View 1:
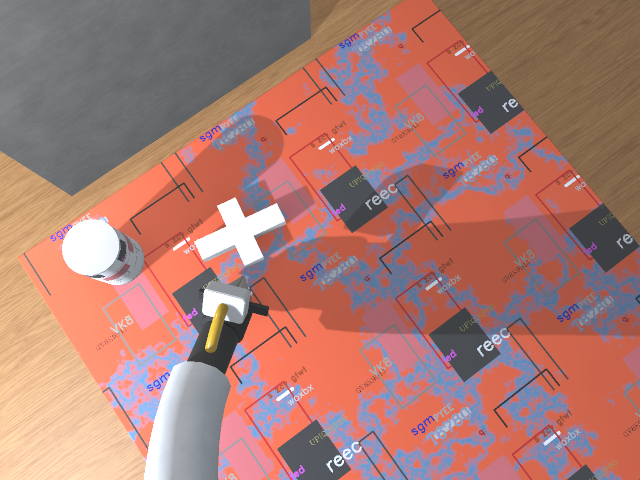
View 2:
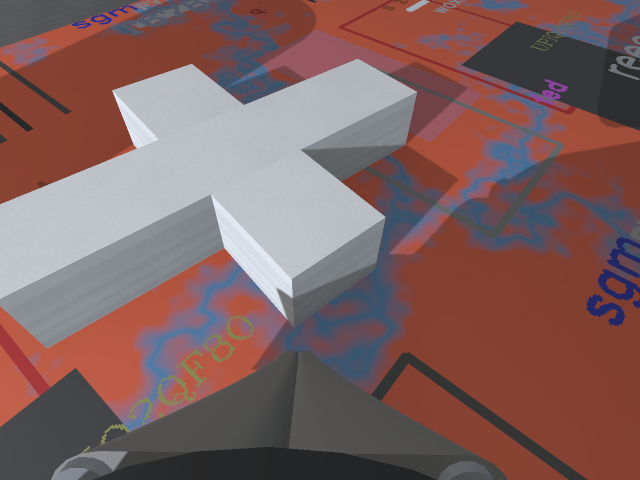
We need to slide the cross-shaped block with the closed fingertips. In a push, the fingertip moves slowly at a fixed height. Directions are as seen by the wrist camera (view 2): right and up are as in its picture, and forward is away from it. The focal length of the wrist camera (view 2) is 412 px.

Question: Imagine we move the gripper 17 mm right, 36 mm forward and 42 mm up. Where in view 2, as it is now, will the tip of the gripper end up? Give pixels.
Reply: [360, 201]

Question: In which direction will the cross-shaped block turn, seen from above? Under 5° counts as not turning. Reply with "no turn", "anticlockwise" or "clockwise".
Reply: anticlockwise
